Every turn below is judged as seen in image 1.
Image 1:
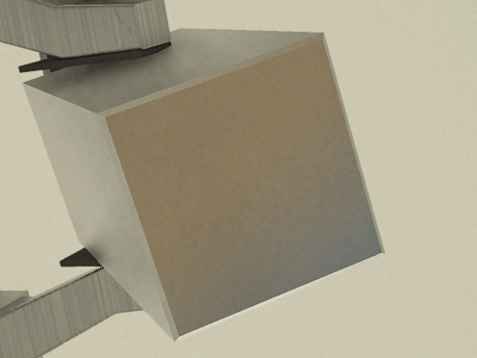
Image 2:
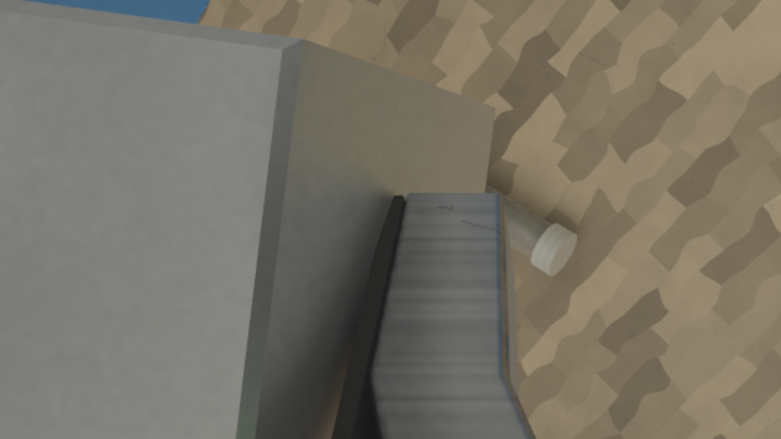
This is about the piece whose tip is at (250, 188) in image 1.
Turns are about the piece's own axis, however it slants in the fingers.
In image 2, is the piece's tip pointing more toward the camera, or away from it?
away

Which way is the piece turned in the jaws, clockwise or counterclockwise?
counterclockwise

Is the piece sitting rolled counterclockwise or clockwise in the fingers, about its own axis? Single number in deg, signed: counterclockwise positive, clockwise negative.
8
